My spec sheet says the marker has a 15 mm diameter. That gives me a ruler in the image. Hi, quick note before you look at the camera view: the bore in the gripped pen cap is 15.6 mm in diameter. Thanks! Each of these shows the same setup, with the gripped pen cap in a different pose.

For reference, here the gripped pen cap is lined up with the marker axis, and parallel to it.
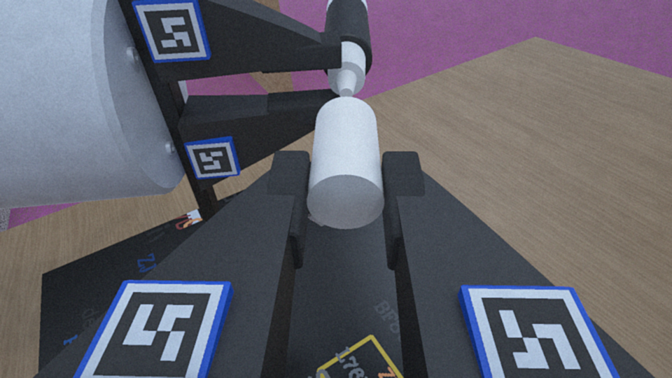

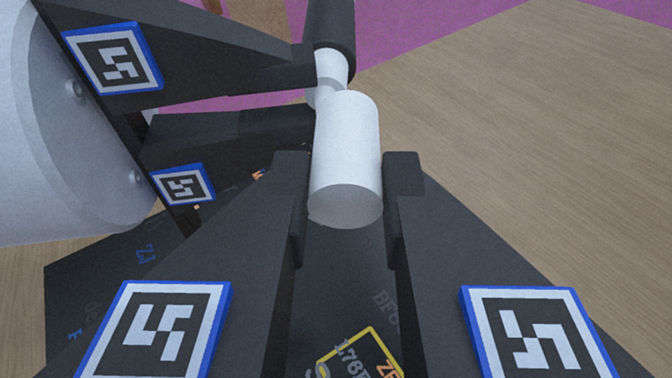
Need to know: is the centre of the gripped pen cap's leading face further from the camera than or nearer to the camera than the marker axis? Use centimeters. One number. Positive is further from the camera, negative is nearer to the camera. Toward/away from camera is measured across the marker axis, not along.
-0.12
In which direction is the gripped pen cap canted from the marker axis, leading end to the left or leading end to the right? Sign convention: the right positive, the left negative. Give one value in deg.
0.9
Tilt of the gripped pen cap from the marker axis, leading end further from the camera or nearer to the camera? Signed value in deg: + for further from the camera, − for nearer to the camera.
-1.5
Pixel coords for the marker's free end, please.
[323, 116]

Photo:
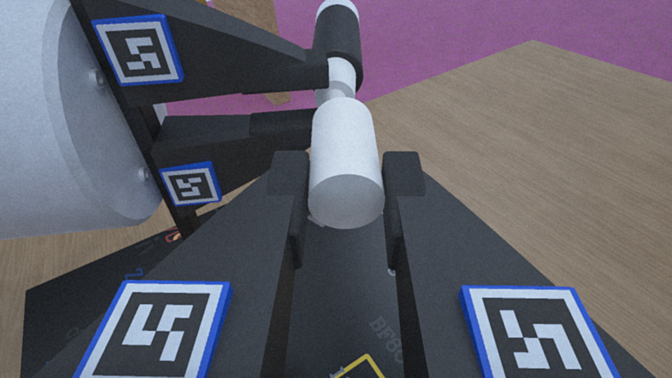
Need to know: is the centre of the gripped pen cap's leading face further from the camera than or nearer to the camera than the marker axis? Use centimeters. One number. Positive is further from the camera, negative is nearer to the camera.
-0.01
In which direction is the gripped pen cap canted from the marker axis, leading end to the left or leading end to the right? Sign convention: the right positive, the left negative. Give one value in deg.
-1.7
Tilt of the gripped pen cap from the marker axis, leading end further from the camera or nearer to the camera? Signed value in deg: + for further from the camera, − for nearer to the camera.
0.3
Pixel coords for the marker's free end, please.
[334, 116]
